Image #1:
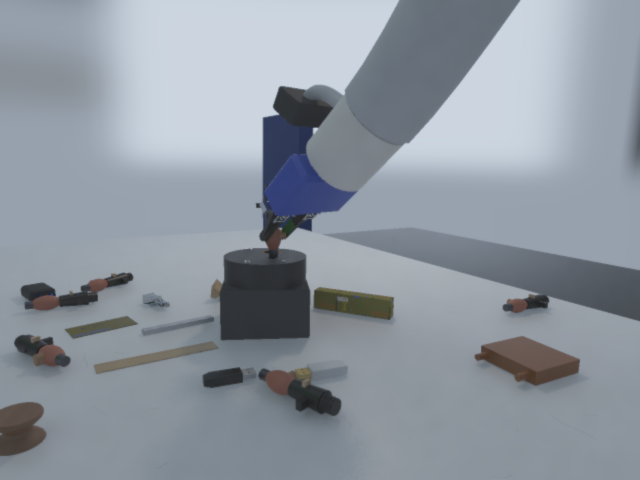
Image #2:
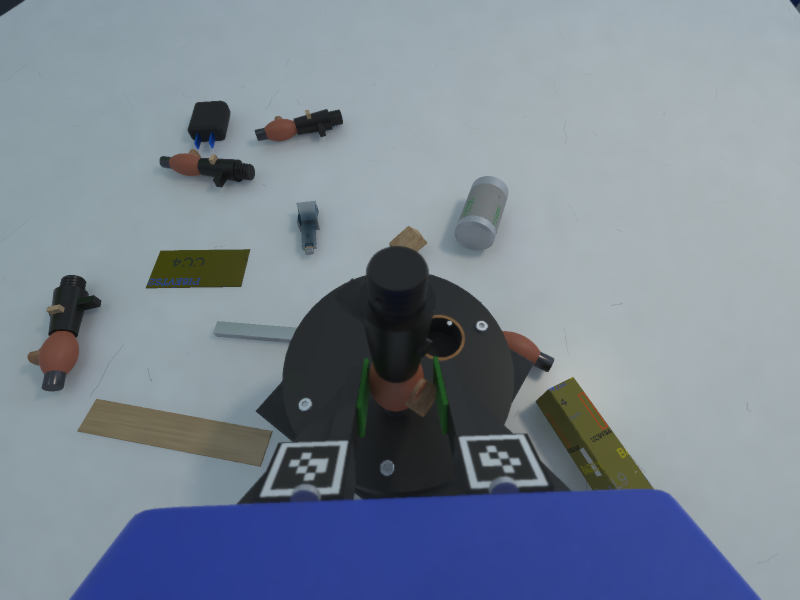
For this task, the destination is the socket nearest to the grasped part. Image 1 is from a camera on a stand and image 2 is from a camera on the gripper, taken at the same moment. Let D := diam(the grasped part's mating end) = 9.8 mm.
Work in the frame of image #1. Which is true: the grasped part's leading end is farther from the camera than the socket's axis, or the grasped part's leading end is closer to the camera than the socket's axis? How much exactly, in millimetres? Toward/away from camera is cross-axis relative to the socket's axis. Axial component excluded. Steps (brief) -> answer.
Image #1: tip at (273, 257), socket at (272, 257)
Image #2: tip at (395, 404), socket at (394, 399)
Let g be the gap along the axis, d the offset away from image #1's camera, and s the offset to the right in image #1
s ≈ 1.7 mm
In image #1 it looks 0.8 mm out along the axis: 0.98 g + 0.21 d = 0.8
In image #2 it looks 0.3 mm across the axis (right is positive): 0.67 d + 0.74 s = 0.3
Solving: g = 1.1 mm, d = -1.4 mm
Answer: closer, 1.4 mm
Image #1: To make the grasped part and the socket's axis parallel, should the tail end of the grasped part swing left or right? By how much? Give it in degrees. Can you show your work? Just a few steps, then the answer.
Tip at (273, 257)
20 mm back along its center line: (273, 239)
If it were straight, that would be at (273, 239)
The difference has a component of 0.5 px left
At about 0.91 px/mm, that's 0.5 / 0.91 = 0.5 mm
Its tail end leans asin(0.5 / 20) = 1° that way, so its tip points right
Answer: right, 1 degree
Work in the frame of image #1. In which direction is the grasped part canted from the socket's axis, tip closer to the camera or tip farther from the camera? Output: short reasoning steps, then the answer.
If it were straight, the grasped part would be seen about 78° from end-on
It's seen about 83° from end-on
Its tail end leans 83 - 78 = 5° farther from the camera, so its tip points closer to the camera
Answer: closer
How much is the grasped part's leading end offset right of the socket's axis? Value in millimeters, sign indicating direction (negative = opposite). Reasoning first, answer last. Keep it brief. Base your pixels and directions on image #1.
Tip at (273, 257), socket at (272, 257)
Gap along the axis ≈ 1.1 mm
Pushed straight in, it lands at (273, 258)
Its miss has a component of 1.5 px right
Scale that way ≈ 0.9 px/mm
Offset = 1.5 / 0.9 = 1.7 mm
Answer: 1.7
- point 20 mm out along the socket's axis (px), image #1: (272, 240)
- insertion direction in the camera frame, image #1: [-0.02, 0.98, 0.18]
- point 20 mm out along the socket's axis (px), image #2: (393, 383)
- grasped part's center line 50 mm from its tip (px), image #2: (396, 338)
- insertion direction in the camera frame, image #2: [0.00, 0.51, 0.86]
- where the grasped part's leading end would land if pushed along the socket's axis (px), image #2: (396, 405)
